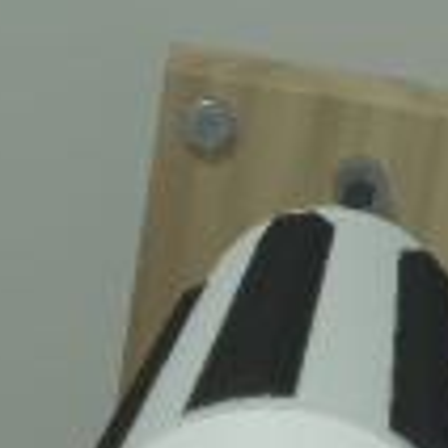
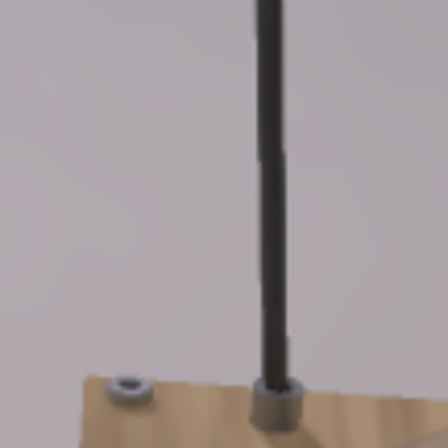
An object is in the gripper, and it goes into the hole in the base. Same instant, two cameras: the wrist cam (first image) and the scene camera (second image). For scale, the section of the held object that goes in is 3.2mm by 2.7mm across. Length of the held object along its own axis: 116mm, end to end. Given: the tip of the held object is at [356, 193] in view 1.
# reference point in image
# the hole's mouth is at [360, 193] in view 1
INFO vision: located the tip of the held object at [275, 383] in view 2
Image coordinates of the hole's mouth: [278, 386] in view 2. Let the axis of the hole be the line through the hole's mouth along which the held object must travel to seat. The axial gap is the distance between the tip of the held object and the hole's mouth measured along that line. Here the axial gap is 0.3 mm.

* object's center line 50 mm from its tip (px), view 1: [335, 299]
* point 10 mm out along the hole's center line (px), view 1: [365, 219]
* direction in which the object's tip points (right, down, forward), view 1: [0.00, -0.23, 0.97]
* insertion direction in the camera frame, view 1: [-0.08, -0.33, 0.94]
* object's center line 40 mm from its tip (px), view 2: [270, 60]
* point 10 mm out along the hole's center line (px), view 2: [286, 311]
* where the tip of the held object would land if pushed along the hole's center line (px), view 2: [274, 386]
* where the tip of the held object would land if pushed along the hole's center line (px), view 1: [356, 192]
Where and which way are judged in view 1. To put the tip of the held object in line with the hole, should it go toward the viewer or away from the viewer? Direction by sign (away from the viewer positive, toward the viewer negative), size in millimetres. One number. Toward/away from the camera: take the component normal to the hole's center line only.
0
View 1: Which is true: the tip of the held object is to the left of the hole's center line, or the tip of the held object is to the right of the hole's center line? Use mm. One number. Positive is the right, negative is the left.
0
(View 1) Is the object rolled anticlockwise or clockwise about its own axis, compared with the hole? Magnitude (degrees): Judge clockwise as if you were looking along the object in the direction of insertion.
Can't tell exactly from this view: somewhere between 6° anticlockwise and 43° anticlockwise. I'd look again from closer, or from another side.
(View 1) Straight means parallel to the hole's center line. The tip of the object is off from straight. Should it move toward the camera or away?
toward
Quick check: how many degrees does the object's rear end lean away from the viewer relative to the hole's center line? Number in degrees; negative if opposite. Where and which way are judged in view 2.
4
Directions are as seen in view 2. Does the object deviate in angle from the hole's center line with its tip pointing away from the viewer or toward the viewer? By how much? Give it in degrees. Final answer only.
toward, 4°
